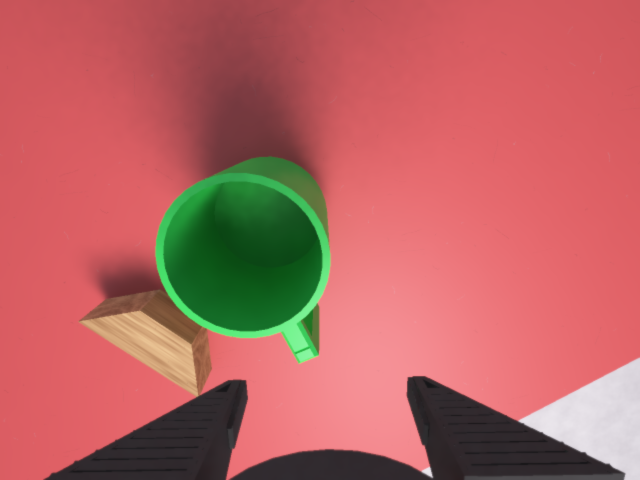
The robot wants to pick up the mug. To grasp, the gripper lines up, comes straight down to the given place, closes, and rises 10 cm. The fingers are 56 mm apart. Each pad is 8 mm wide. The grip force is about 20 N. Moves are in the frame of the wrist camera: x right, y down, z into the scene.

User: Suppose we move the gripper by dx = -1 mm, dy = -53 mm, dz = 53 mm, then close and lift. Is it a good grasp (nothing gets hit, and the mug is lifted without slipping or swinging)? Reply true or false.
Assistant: true
